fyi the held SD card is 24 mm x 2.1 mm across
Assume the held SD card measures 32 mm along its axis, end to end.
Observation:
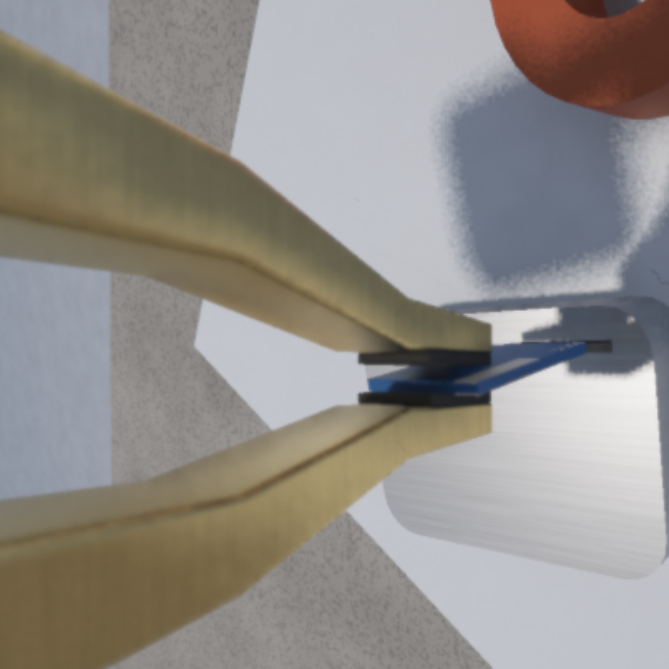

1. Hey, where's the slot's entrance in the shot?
[558, 347]
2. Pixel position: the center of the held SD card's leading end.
[532, 348]
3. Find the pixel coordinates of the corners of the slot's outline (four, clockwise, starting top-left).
[509, 342], [611, 339], [612, 352], [511, 354]
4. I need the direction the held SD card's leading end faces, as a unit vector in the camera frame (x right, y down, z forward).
[0.60, -0.22, 0.77]
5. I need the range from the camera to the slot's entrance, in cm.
13.1 cm
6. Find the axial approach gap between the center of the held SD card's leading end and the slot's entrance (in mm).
9.9
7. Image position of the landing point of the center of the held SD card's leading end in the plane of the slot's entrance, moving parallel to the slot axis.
[558, 340]
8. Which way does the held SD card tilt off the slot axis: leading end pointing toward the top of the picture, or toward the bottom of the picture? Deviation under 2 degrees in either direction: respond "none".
none
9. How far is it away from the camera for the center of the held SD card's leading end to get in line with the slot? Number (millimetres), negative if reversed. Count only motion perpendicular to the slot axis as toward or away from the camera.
+0.4
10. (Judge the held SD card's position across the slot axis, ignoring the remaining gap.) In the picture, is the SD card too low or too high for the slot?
It's too high in the picture.
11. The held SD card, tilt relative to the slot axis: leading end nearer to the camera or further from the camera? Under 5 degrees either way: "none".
none
